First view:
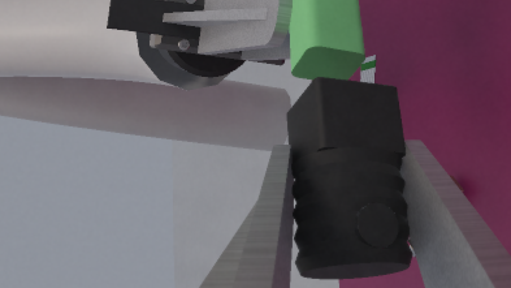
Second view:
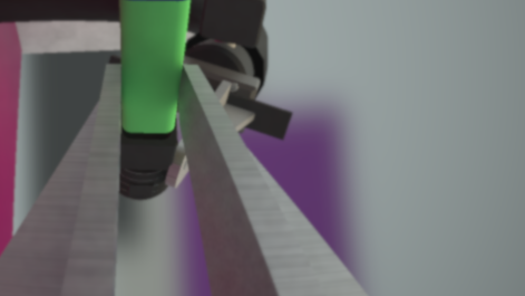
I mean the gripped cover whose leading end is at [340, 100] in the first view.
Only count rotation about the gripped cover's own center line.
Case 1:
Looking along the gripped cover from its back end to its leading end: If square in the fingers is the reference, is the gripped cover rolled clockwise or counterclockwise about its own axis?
clockwise

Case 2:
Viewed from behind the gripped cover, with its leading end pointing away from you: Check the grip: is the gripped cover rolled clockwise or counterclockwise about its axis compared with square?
clockwise

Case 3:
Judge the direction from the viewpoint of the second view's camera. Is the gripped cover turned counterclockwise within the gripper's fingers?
yes

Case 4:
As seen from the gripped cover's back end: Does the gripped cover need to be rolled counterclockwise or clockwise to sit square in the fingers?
counterclockwise

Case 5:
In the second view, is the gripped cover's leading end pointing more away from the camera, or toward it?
toward
